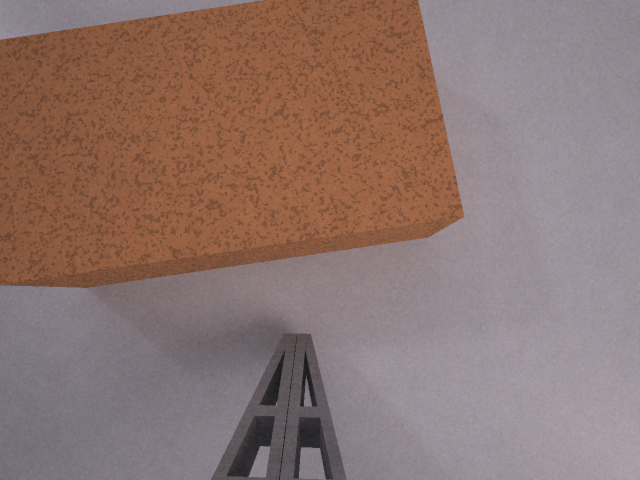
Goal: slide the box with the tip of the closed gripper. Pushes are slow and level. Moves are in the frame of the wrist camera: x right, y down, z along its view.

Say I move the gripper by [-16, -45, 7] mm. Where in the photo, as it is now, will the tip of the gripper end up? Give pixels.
[253, 209]

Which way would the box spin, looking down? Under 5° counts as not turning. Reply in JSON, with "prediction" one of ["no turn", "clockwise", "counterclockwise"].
{"prediction": "no turn"}

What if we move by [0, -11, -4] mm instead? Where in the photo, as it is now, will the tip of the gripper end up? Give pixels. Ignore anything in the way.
[297, 314]
